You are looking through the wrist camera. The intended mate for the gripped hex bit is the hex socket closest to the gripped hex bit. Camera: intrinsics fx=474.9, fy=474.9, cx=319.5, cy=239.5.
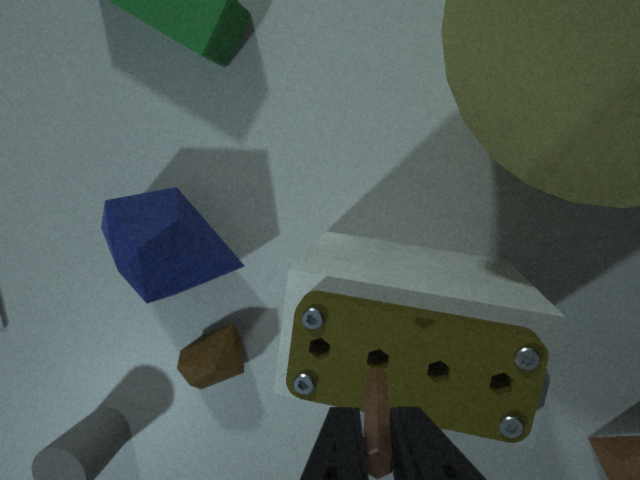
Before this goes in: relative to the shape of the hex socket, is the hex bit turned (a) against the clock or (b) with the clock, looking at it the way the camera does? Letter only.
a
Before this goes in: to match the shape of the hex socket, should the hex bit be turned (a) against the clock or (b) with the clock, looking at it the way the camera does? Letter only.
b
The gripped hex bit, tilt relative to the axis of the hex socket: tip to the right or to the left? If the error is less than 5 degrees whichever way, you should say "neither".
neither
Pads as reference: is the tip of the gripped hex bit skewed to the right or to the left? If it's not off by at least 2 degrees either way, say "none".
right
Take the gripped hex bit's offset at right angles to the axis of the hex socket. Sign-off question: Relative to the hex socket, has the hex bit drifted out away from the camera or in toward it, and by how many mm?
In toward the camera, 1.9 mm
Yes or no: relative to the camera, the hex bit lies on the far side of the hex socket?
No
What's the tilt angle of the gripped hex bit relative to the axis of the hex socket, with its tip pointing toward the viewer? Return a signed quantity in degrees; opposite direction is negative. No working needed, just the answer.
-3
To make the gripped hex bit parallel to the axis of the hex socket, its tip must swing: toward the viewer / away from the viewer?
toward
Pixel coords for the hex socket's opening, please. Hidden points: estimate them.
(378, 359)
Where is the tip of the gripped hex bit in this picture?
(376, 377)
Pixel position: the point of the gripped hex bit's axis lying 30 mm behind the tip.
(377, 443)
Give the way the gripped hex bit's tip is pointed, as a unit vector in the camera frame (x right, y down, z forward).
[0.11, -0.12, 0.99]
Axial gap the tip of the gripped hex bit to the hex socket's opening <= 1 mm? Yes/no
no
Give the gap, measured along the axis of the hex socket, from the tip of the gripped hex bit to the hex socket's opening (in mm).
14.4 mm
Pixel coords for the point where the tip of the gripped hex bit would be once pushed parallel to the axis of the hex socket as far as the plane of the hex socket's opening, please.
(378, 353)
